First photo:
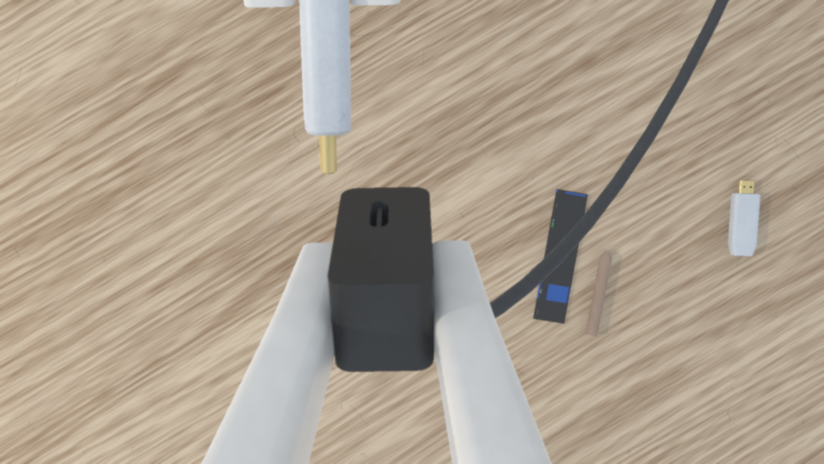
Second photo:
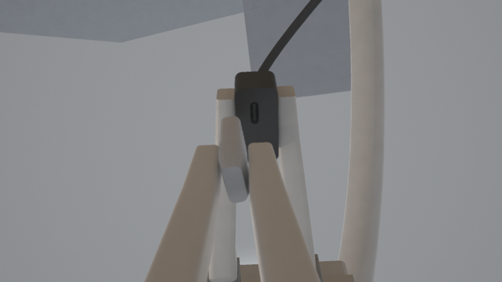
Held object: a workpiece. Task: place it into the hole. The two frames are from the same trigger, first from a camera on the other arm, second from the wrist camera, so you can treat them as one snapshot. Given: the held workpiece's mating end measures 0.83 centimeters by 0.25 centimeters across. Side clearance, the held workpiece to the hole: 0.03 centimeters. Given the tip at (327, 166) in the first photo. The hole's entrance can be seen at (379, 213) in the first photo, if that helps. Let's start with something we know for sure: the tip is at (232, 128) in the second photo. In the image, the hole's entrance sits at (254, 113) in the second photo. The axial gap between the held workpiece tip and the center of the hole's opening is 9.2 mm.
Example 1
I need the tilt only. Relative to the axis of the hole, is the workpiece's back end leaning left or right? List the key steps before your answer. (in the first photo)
Tip at (327, 166)
20 mm back along its center line: (324, 38)
If it were straight, that would be at (317, 41)
The difference has a component of 6.4 px right
At about 6.82 px/mm, that's 6.4 / 6.82 = 0.9 mm
Its back end leans asin(0.9 / 20) = 3° that way, so its tip points left
So: Right
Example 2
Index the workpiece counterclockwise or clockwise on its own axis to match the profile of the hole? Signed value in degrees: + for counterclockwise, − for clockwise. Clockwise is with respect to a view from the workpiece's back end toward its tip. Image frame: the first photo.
-9
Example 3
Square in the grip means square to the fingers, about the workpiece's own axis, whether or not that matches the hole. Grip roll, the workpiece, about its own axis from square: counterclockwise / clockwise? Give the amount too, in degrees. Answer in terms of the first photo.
Counterclockwise, 9 degrees
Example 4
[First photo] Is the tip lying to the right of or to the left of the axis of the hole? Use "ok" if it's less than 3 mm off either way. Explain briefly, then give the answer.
Tip at (327, 166), hole at (379, 213)
Gap along the axis ≈ 9.2 mm
Pushed straight in, it lands at (332, 216)
Its miss has a component of 47.2 px left
Scale that way ≈ 6.04 px/mm
Offset = 47.2 / 6.04 = 7.8 mm
So: Left
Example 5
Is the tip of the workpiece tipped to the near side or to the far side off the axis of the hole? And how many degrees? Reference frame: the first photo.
Near side, 7 degrees
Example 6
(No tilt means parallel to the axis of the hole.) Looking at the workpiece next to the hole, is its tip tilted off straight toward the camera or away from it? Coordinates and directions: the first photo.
Its tip is tilted off toward the camera.
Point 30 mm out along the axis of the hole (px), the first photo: (371, 34)
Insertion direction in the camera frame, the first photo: [0.02, 0.86, 0.50]
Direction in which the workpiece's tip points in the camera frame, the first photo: [-0.02, 0.92, 0.40]
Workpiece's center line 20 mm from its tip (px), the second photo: (233, 152)
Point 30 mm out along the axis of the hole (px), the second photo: (257, 158)
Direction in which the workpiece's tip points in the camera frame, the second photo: [-0.05, -0.40, 0.92]
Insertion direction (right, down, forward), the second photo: [-0.02, -0.51, 0.86]
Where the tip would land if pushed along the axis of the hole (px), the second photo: (233, 116)
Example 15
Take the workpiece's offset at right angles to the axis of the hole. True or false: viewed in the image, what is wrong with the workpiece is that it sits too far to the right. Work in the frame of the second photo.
False
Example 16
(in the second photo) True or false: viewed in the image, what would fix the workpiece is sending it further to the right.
True
